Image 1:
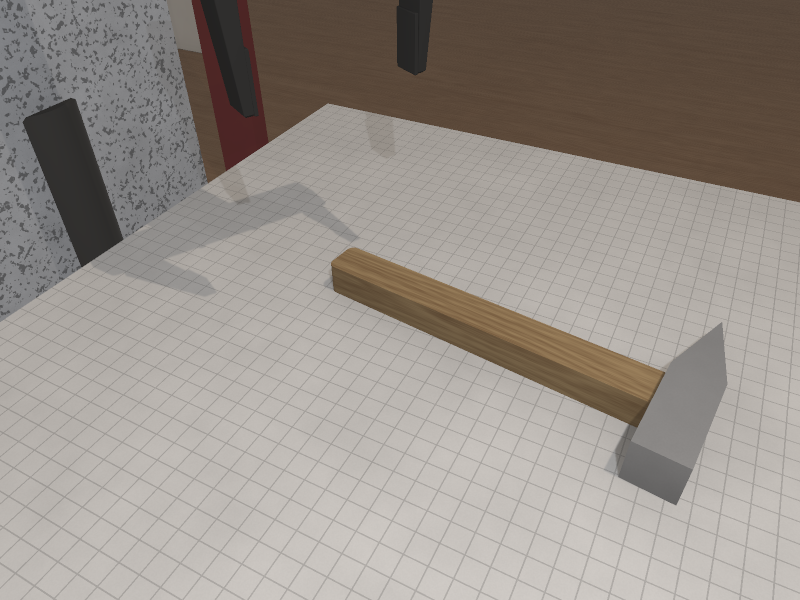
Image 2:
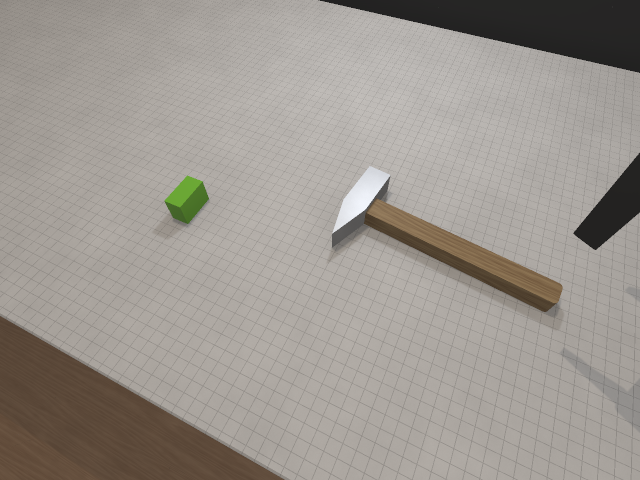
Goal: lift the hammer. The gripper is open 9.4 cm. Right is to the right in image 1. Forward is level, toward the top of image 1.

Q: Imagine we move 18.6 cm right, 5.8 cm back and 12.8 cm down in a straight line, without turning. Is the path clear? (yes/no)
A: no
